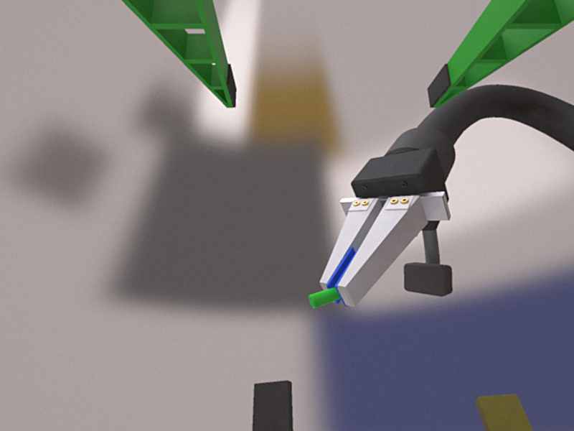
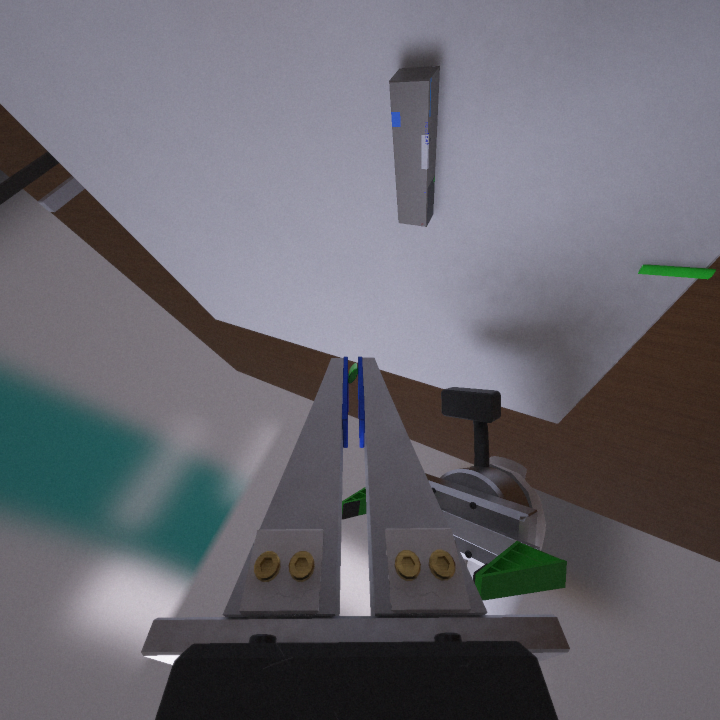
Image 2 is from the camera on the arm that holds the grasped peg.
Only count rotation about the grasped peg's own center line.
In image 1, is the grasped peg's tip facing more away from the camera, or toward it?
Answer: toward

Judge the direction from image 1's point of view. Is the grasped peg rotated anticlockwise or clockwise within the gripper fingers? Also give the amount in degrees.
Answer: anticlockwise, 29 deg

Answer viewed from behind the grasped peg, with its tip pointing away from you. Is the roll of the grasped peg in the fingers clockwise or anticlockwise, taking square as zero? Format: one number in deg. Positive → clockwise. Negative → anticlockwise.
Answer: 29

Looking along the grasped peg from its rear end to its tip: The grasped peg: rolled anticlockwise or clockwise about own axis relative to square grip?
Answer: clockwise

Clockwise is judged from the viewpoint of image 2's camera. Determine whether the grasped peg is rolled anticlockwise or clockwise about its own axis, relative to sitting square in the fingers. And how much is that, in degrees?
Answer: clockwise, 29 deg
